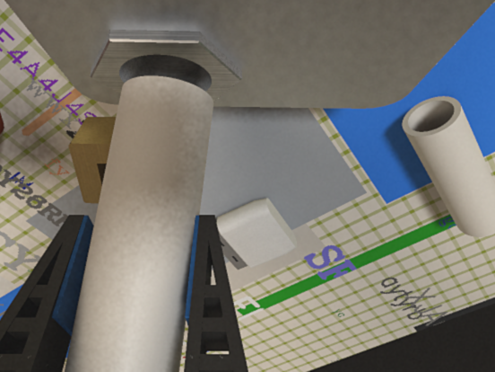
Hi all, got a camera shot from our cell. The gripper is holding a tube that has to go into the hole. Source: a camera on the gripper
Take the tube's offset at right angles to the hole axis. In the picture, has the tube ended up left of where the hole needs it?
No
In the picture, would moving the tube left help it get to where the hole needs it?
Yes
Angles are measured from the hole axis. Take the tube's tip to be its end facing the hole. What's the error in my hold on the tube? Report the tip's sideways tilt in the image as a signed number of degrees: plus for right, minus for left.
5°
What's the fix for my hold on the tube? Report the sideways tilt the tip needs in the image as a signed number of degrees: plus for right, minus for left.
-5°
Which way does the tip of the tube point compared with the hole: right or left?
Right
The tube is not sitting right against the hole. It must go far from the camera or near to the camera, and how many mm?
Far from the camera, by 6.9 mm.
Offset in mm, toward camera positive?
6.9 mm
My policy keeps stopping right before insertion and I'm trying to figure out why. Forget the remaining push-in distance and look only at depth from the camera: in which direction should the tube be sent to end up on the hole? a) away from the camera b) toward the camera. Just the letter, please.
a
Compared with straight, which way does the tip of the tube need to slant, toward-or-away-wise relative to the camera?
Away from the camera
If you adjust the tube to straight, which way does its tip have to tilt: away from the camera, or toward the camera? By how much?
Away from the camera, 2 degrees
